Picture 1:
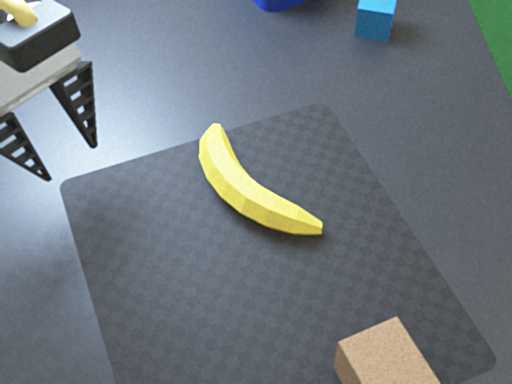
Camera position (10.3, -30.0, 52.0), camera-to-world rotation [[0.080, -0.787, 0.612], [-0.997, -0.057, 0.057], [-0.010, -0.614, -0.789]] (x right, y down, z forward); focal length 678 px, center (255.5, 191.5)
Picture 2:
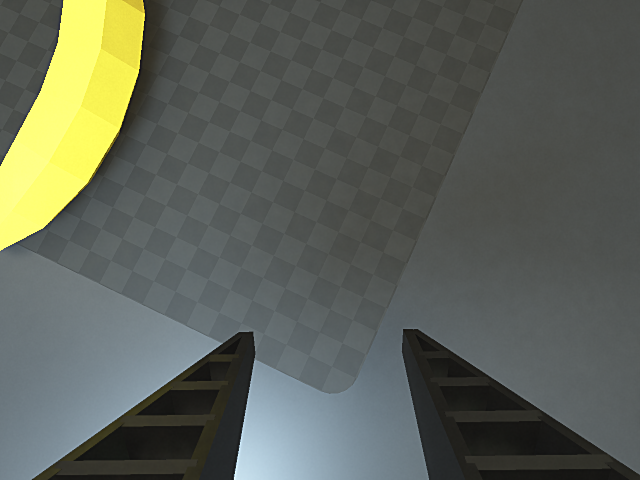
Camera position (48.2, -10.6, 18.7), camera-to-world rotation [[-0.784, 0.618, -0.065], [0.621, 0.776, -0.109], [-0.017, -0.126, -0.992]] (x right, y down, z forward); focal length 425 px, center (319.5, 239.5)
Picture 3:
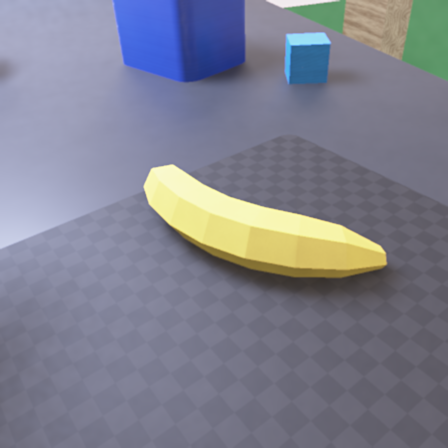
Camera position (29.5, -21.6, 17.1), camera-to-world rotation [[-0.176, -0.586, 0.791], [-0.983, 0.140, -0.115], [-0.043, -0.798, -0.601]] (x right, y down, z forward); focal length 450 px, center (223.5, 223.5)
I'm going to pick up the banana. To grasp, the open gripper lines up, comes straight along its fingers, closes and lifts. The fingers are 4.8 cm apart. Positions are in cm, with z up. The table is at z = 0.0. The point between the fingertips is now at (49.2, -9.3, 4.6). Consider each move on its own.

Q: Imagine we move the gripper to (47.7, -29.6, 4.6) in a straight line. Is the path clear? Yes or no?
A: Yes

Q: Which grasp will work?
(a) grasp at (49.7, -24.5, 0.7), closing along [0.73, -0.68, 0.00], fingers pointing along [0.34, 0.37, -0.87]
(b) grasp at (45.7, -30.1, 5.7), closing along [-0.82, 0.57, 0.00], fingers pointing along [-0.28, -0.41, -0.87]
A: (a)

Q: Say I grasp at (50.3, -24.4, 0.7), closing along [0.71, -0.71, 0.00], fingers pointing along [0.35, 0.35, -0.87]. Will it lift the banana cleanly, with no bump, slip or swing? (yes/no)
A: yes

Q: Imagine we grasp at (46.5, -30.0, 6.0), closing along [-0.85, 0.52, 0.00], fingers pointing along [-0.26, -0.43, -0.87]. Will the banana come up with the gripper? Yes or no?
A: No

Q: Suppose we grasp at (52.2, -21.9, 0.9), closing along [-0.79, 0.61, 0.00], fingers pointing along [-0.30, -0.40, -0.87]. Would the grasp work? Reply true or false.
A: false

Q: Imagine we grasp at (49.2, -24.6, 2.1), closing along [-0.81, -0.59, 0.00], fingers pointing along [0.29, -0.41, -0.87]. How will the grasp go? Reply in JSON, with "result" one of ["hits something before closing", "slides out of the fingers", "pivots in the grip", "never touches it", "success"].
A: {"result": "hits something before closing"}

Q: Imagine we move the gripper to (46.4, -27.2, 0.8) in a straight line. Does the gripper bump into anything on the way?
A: Yes

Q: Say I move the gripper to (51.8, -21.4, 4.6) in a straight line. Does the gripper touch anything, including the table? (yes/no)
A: no

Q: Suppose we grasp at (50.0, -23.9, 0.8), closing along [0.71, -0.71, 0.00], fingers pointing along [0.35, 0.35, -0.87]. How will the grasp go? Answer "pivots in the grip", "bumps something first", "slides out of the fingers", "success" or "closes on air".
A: success

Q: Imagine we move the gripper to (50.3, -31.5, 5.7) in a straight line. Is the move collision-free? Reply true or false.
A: true
